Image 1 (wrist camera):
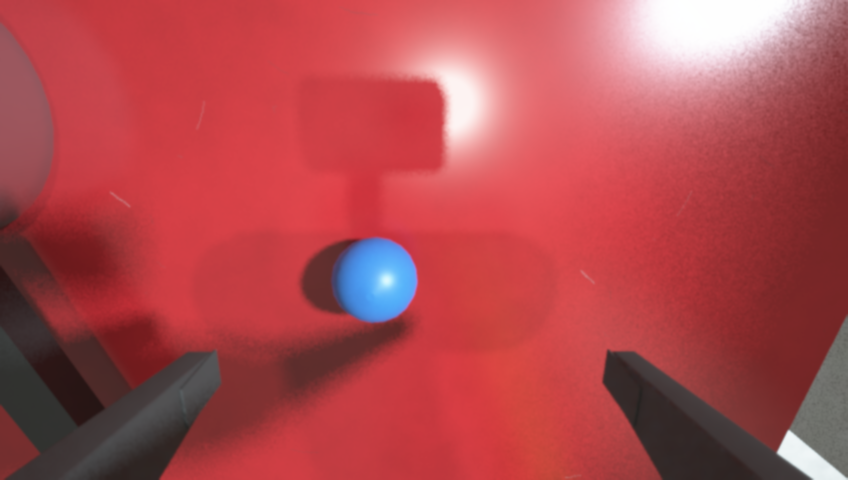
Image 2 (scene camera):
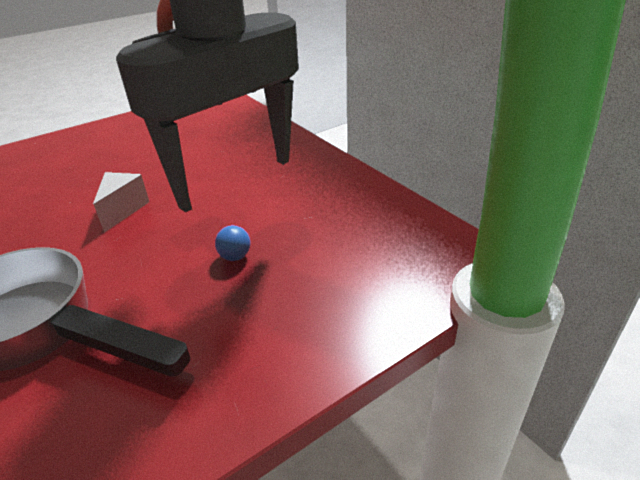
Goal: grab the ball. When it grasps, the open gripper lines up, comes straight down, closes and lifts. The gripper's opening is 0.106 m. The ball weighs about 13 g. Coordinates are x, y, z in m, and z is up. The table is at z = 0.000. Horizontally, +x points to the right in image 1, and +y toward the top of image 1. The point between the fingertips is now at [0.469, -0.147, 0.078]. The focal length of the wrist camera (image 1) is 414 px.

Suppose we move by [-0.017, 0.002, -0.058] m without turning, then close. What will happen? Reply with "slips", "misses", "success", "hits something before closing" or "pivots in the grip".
success

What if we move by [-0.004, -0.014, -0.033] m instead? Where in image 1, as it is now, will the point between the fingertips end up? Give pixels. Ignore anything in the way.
[402, 347]

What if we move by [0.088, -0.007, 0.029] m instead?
[816, 465]

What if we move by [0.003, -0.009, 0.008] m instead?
[426, 415]

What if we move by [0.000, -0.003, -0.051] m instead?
[414, 299]
